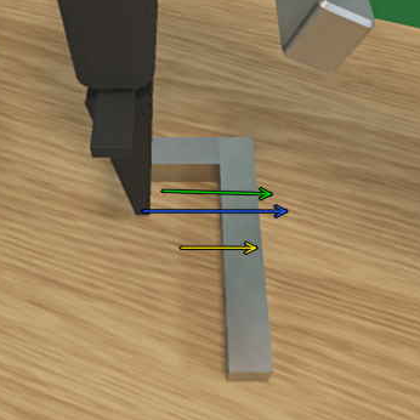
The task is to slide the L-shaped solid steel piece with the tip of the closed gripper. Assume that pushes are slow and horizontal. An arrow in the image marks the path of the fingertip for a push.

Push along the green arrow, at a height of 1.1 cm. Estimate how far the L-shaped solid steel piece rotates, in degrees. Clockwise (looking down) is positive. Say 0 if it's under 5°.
21
